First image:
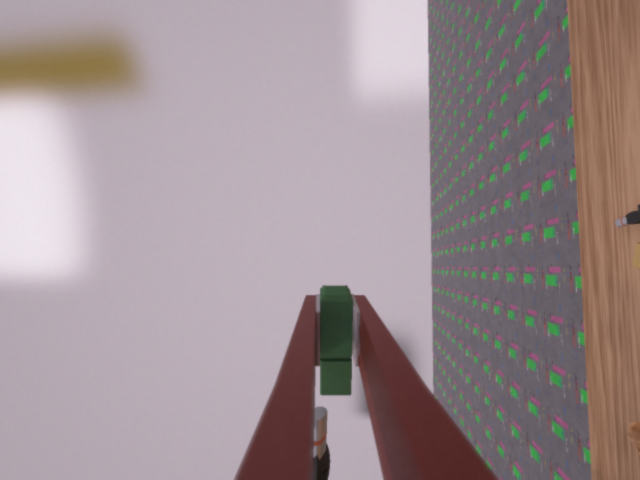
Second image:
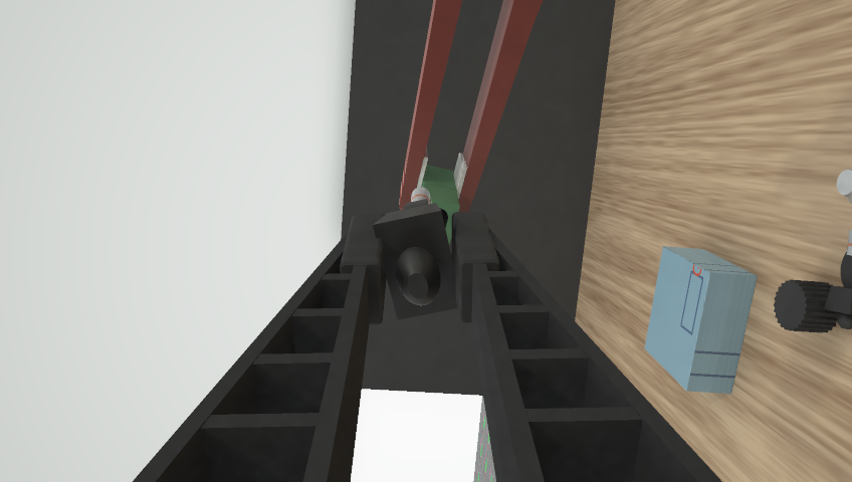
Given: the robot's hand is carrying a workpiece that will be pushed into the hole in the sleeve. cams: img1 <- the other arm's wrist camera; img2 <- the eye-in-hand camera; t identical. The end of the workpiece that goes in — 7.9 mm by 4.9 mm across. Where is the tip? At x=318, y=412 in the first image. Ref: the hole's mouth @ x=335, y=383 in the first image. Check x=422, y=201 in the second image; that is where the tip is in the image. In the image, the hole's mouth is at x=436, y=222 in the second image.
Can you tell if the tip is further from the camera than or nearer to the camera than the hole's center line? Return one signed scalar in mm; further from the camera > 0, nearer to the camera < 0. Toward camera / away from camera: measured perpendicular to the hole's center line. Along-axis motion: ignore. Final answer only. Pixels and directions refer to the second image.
-8.8
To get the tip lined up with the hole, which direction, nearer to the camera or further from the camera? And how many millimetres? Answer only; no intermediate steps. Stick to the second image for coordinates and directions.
Further, 8.8 mm
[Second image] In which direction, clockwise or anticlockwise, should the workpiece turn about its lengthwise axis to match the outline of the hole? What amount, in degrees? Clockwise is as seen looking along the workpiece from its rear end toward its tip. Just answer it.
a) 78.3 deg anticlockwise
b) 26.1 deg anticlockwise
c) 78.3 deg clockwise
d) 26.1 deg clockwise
d
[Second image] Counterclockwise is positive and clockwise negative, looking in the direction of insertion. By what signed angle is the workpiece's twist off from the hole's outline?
+26.1°
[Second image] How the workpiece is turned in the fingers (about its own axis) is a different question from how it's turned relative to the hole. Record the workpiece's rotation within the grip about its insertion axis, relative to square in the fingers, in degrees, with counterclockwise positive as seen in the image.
+11.8°
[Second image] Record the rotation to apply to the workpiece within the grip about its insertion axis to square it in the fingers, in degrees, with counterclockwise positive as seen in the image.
-11.8°
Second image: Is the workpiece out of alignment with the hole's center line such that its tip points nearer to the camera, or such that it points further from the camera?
Further
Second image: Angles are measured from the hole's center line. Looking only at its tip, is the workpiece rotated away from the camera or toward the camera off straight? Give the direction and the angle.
Away from the camera, 3.1°
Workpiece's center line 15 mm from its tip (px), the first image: x=316, y=453
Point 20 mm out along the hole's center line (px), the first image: x=334, y=433
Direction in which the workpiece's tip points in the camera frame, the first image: [0.04, -0.99, -0.12]
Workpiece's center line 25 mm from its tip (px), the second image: x=420, y=231
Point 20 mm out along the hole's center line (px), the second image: x=438, y=251
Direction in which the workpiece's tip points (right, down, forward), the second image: [0.01, -0.35, 0.94]
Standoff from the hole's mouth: 6.1 mm
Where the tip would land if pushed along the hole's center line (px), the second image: x=421, y=193
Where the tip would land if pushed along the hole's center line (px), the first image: x=318, y=396
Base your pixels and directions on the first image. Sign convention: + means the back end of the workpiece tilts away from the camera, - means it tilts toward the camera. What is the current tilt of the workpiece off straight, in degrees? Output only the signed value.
-2.7
